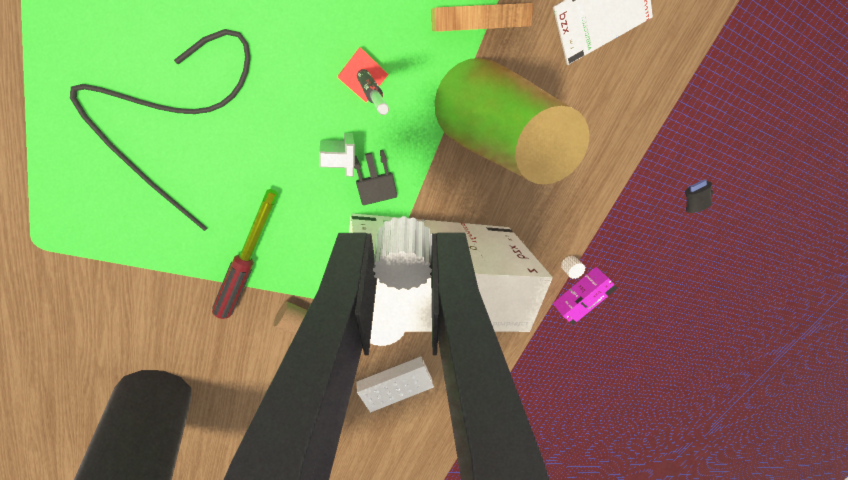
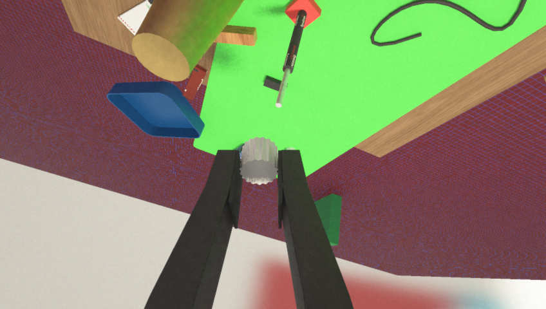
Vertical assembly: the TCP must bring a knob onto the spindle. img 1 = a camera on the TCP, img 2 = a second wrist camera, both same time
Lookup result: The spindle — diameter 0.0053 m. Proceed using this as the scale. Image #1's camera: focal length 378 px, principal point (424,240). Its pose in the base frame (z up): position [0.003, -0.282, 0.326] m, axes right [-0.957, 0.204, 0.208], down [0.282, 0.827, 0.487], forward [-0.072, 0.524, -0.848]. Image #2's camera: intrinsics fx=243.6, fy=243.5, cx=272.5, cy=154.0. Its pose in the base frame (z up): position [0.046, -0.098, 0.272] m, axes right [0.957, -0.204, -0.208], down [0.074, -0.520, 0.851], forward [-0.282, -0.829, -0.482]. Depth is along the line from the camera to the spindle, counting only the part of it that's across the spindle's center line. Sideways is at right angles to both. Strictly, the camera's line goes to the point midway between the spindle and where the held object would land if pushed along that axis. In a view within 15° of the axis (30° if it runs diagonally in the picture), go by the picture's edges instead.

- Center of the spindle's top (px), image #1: (383,109)
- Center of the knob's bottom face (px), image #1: (404,236)
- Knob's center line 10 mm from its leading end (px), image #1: (403,256)
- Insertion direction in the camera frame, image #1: [-0.21, -0.49, 0.85]
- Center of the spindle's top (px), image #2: (278,105)
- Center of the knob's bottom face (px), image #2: (260,150)
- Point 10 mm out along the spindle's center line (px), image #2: (275,115)
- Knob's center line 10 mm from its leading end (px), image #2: (259,162)
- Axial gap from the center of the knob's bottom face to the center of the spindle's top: 63.1 mm
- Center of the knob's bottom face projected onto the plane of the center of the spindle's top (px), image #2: (281,73)
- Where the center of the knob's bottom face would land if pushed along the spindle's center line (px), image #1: (384,177)
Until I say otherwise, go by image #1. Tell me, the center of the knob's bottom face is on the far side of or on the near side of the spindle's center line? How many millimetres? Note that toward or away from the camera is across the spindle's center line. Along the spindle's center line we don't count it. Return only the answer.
31.1 mm to the far side
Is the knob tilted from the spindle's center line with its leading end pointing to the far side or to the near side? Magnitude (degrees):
11° to the near side
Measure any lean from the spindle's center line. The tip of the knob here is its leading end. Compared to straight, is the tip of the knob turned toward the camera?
Yes
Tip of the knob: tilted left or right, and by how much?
Right by 16°
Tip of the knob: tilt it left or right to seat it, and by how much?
Left by 16°
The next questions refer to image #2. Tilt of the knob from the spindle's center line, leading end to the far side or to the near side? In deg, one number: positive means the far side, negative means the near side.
+17
